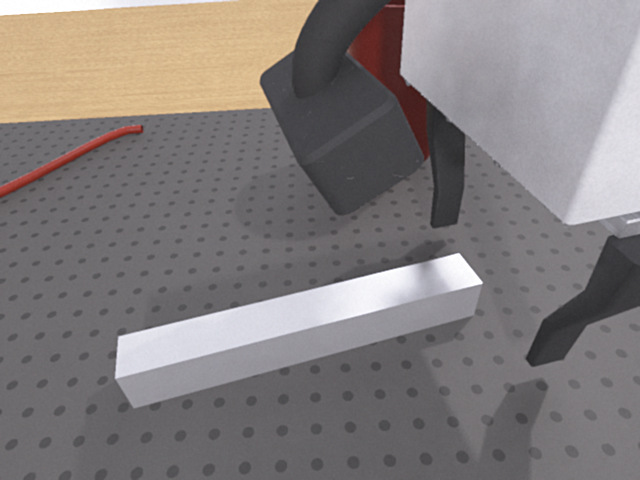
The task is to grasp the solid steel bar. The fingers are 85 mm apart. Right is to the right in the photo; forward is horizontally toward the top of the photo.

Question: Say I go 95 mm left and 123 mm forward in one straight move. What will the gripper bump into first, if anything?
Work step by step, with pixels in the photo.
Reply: Path of the gripper's tip: [486, 280] to [296, 157]
Height above the table: 10 mm to 10 mm
After 36 mm, a finger hits the solid steel bar at [460, 287].
Answer: The solid steel bar
